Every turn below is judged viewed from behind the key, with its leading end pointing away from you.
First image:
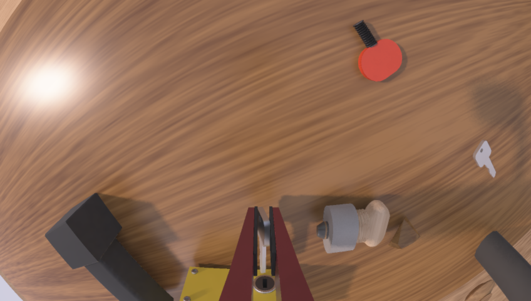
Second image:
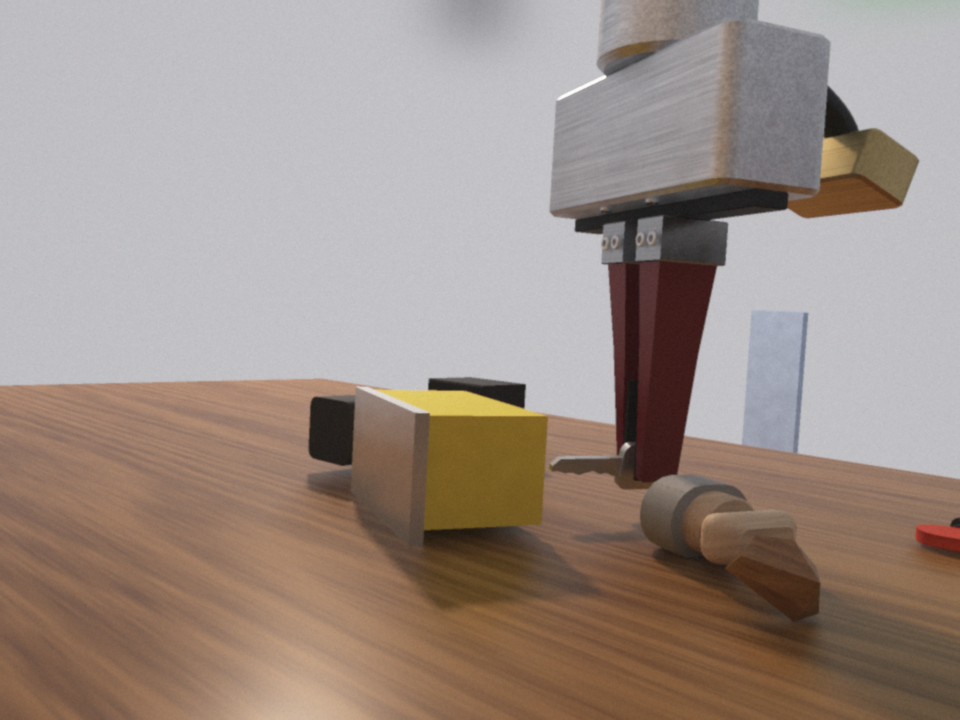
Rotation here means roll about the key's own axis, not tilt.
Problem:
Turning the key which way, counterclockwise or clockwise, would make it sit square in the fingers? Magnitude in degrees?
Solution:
Clockwise, 15 degrees
